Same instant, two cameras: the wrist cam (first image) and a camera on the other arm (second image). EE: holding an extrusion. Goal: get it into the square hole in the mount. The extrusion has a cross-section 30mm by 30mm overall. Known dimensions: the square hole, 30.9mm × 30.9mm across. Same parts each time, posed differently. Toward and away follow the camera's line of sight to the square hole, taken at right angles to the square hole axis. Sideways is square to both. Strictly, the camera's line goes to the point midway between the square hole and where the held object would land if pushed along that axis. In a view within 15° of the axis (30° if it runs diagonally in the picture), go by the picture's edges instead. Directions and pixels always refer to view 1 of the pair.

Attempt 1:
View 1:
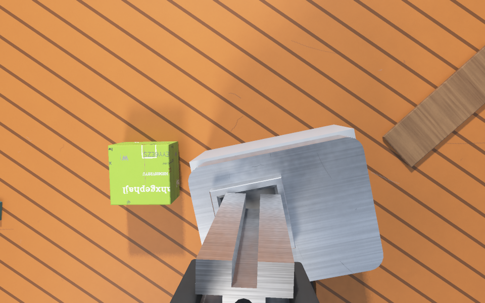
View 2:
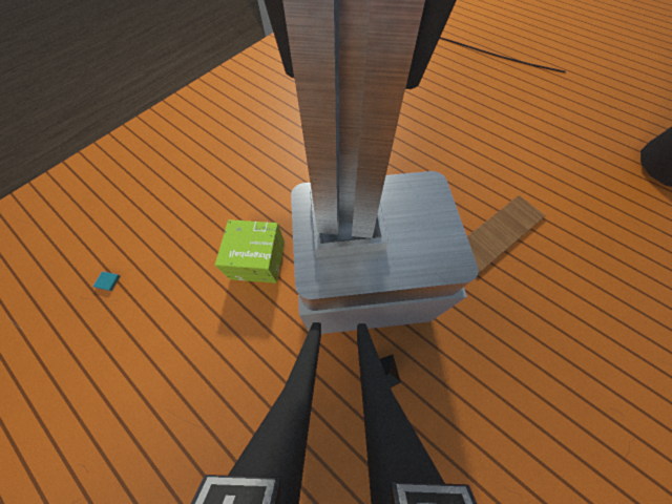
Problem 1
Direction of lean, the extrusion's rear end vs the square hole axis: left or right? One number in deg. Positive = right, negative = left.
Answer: 0

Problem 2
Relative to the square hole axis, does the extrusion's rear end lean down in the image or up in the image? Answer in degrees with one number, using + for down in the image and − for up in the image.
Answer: 0
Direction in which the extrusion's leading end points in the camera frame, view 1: [0.05, -0.09, 0.99]

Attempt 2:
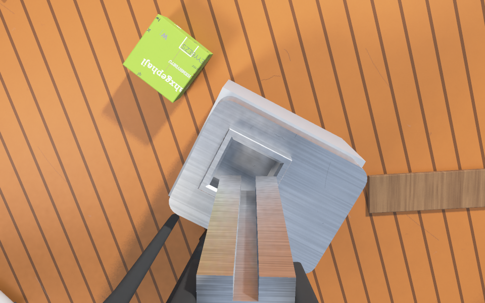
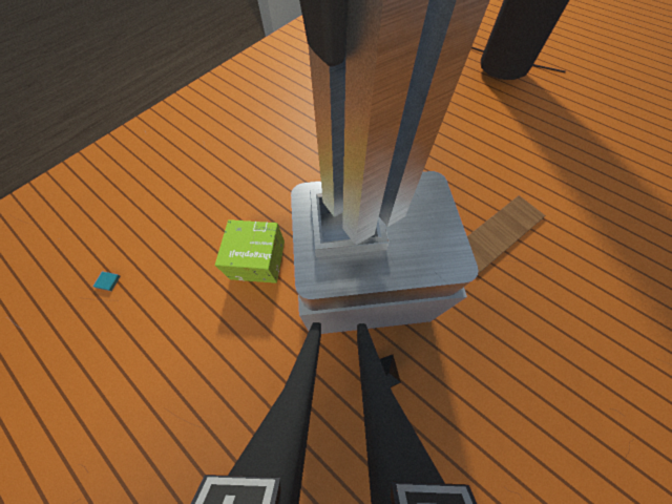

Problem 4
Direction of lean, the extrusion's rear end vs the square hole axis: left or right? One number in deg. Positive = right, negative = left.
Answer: 0

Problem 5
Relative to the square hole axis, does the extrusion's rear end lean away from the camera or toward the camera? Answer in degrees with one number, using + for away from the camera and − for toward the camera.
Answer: 0
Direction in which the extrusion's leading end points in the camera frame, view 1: [0.02, -0.22, 0.97]

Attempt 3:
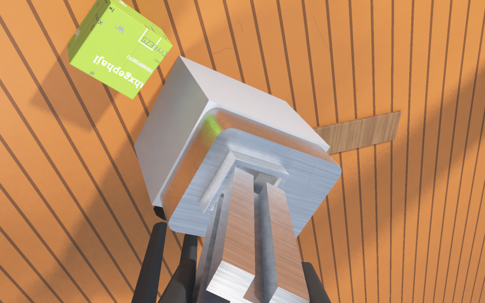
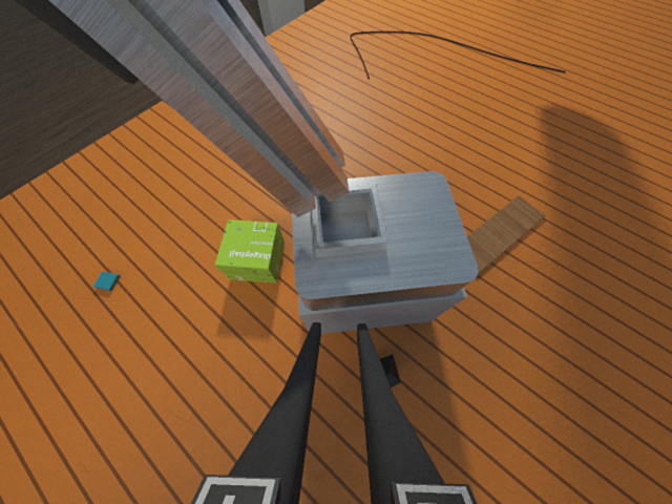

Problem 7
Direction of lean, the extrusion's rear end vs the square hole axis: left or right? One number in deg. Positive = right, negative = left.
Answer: -10

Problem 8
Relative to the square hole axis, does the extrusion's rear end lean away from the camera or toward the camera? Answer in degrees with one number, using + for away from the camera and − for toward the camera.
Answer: -28
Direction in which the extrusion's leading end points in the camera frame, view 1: [0.02, -0.22, 0.97]
